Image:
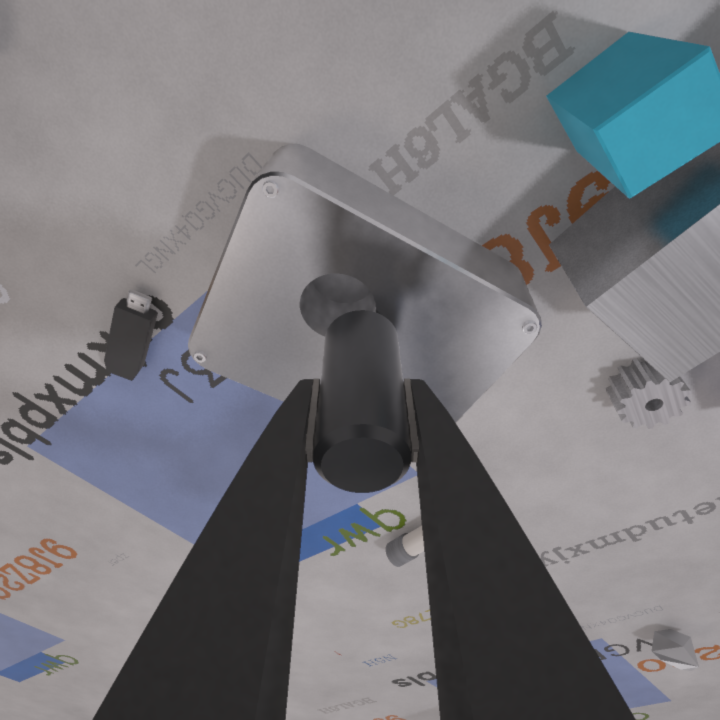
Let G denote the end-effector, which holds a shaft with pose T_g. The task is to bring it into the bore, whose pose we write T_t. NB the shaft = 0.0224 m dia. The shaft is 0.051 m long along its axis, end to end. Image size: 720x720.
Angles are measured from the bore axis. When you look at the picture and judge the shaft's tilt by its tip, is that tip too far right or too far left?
The tip is too far left.
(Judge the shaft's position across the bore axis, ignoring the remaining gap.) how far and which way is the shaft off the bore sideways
8 mm right
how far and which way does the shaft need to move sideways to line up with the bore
8 mm left
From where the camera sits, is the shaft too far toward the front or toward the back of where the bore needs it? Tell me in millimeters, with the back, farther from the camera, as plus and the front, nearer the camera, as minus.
+8 mm
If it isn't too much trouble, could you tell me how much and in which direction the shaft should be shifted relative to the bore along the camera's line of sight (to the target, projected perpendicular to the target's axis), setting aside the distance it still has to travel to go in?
8 mm toward the camera
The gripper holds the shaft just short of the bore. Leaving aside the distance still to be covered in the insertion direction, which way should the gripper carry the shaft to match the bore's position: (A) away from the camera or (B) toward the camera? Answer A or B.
B
